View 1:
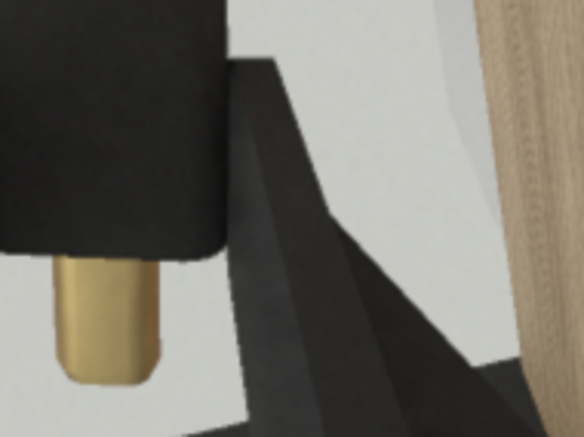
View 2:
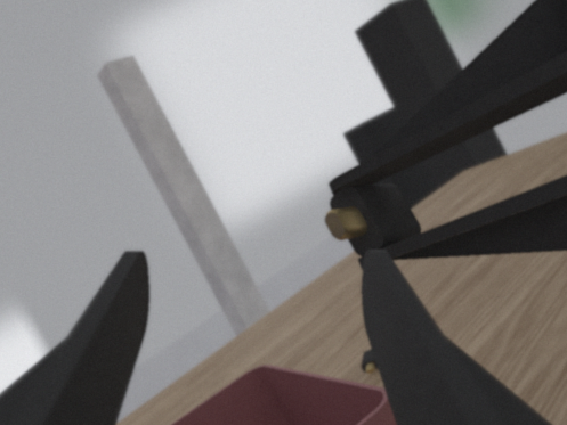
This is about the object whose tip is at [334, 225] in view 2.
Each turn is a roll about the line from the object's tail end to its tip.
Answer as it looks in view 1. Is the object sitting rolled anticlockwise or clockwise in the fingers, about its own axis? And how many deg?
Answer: Clockwise, 8 deg

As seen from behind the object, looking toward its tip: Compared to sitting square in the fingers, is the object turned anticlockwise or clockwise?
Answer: Clockwise
